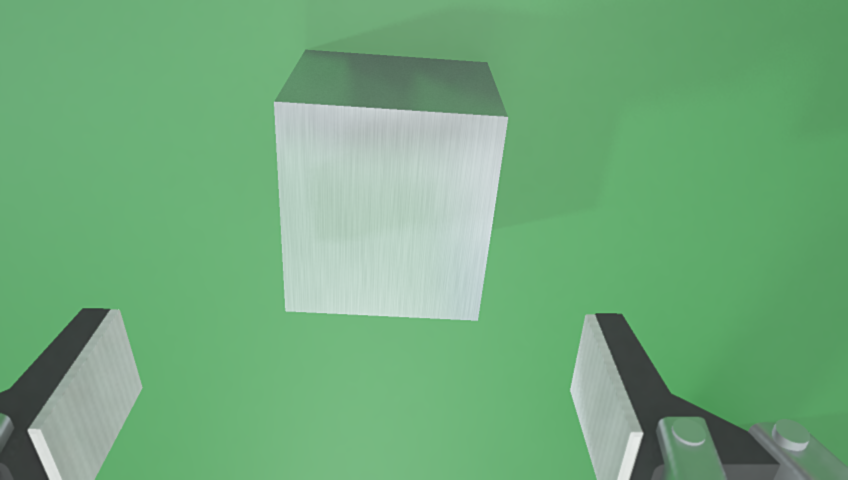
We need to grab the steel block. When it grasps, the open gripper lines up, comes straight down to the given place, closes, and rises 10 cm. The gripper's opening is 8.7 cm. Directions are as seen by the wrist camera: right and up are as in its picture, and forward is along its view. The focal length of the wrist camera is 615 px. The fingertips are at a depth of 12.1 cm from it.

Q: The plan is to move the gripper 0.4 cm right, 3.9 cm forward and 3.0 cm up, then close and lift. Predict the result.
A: It's held firmly, and lifts cleanly.

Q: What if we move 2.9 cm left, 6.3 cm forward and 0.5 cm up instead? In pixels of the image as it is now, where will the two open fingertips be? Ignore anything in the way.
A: [134, 293] and [427, 296]

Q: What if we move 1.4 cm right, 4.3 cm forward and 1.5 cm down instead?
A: [261, 376] and [588, 378]

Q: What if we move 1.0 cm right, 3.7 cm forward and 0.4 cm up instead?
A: [240, 309] and [579, 312]

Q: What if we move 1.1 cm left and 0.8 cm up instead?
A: [74, 305] and [519, 310]
